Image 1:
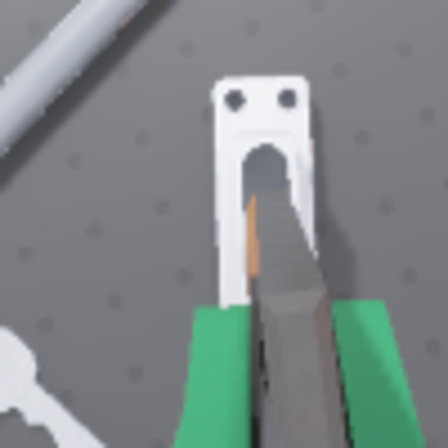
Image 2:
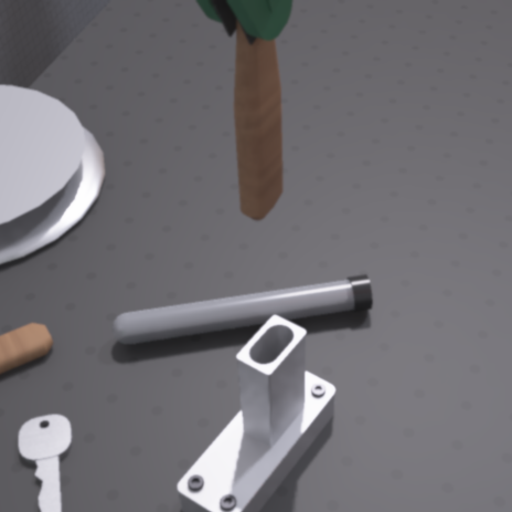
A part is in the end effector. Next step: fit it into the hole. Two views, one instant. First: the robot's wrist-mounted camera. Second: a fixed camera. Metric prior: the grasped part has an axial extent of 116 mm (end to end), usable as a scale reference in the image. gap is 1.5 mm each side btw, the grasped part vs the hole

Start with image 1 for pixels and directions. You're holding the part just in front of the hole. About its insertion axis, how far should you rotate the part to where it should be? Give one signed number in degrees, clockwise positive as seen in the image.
+5°
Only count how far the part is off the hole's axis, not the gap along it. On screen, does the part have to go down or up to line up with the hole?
Up
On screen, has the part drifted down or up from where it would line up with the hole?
Down
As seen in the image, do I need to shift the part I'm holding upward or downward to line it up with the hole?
upward
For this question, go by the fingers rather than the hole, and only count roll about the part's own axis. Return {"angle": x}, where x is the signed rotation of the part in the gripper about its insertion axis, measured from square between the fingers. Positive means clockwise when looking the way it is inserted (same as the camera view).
{"angle": -5}
